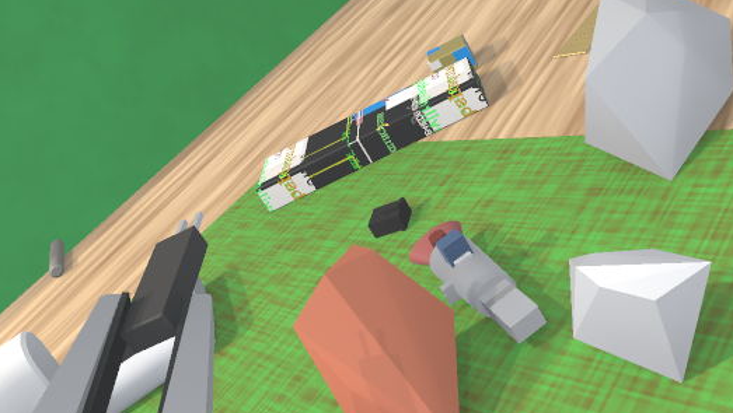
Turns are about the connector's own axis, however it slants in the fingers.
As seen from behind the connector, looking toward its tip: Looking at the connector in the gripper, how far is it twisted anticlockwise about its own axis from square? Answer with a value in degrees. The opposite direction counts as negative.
30.1
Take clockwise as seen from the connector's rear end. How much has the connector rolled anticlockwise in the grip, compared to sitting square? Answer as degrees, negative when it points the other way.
30.1
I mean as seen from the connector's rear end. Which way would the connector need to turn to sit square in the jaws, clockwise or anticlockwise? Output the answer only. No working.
clockwise
